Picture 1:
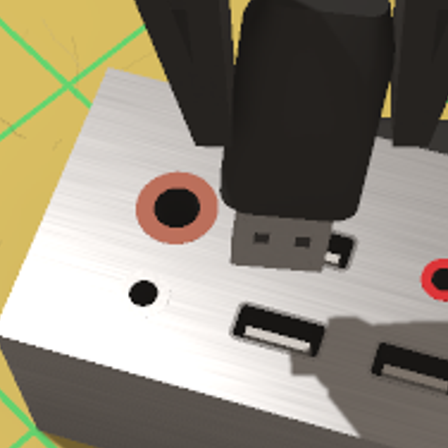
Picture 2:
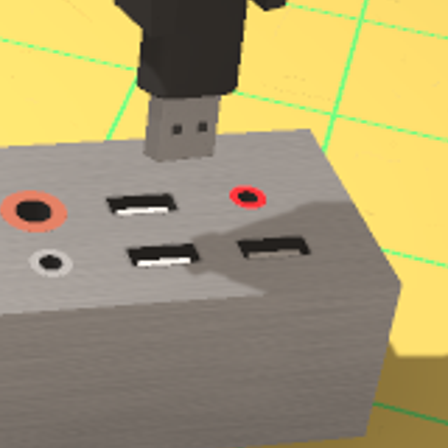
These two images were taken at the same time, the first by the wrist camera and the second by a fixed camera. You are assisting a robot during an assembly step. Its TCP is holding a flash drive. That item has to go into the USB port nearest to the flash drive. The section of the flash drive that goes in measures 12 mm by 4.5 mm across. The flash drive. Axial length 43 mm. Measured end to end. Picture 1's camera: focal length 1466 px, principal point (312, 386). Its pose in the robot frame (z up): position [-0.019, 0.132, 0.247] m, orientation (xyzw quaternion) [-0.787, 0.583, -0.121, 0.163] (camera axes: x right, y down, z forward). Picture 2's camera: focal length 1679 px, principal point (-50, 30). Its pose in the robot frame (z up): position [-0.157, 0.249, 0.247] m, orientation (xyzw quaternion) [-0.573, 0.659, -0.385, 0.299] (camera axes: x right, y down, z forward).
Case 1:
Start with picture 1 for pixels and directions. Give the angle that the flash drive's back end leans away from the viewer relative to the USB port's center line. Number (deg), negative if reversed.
13

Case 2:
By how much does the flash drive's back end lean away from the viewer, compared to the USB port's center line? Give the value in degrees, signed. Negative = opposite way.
13

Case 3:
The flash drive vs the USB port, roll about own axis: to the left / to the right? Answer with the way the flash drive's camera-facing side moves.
Right

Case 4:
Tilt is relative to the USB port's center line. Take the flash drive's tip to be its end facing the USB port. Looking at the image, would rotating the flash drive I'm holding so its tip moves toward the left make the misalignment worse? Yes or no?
Yes
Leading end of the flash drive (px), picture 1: (276, 257)
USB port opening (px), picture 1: (279, 330)
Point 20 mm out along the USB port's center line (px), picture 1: (276, 265)
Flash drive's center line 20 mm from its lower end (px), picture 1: (297, 145)
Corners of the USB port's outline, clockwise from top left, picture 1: (242, 303), (326, 326), (316, 358), (231, 335)
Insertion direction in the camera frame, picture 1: [0.00, 0.40, 0.92]
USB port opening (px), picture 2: (163, 255)
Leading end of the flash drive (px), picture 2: (178, 155)
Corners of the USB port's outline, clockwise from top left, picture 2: (125, 248), (193, 243), (201, 262), (132, 267)
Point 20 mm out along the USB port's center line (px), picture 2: (176, 165)
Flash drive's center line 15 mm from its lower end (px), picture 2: (188, 72)
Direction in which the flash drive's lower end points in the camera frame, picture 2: [-0.07, 0.96, 0.27]
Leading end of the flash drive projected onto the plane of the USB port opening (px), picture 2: (163, 255)
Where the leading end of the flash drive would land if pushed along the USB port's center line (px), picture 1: (279, 330)

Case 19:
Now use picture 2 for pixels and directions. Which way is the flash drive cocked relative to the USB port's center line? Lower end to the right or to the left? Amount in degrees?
2° right

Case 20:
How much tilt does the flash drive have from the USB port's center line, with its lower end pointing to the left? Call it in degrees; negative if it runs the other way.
-2
